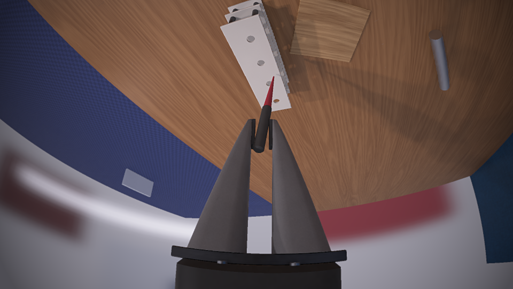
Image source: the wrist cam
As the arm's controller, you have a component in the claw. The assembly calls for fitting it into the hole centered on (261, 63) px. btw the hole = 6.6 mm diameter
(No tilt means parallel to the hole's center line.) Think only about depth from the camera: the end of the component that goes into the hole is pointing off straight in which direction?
Away from the camera

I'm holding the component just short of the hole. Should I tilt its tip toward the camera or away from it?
Toward the camera.

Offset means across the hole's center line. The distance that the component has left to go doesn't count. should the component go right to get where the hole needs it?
no

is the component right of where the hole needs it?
yes

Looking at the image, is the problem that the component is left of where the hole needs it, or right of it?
It's right of it.

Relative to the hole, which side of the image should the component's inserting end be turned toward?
Left

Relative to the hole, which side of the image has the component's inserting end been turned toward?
Right

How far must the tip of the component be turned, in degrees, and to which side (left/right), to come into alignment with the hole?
8 degrees, left

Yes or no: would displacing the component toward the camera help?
Yes

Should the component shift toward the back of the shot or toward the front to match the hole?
Toward the front
